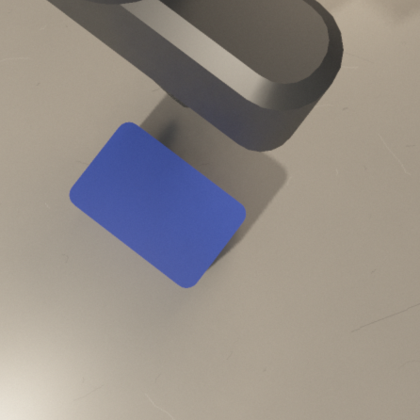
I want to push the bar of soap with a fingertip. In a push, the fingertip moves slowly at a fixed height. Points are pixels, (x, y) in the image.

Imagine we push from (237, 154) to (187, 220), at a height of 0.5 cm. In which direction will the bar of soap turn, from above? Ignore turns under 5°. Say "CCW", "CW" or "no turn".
CW
